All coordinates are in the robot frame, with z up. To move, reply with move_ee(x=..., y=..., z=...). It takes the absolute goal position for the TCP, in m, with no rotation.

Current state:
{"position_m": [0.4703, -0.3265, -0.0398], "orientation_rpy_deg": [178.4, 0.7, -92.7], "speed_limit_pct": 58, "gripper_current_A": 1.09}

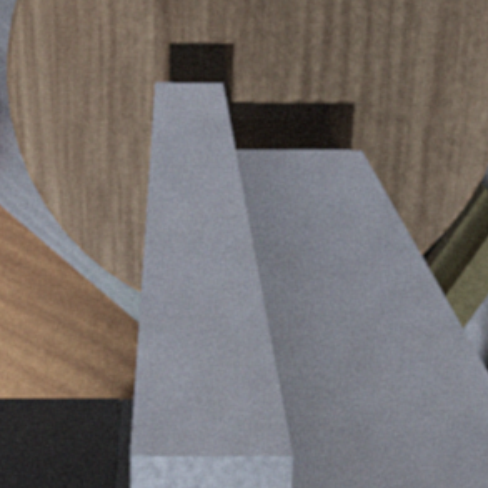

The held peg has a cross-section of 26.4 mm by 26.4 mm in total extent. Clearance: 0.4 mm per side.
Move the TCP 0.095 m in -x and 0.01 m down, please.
move_ee(x=0.3753, y=-0.3265, z=-0.0498)
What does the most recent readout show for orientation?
[178.4, 0.7, -92.7]
